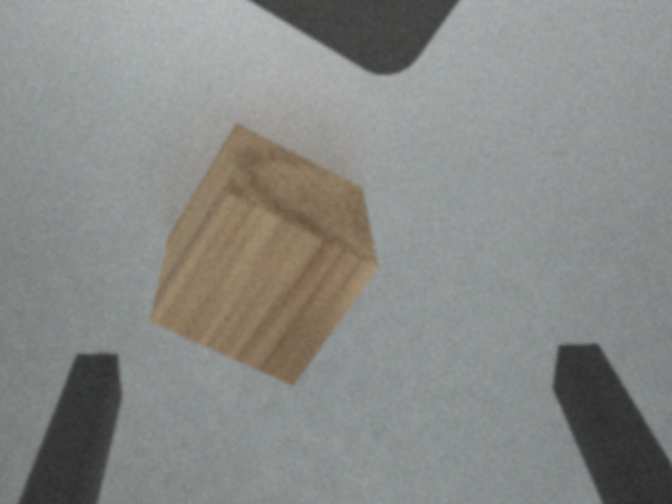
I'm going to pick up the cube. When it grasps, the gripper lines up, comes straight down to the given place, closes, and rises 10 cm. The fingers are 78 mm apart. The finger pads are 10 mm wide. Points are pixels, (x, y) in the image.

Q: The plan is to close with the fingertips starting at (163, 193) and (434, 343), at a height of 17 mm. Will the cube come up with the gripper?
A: Yes.
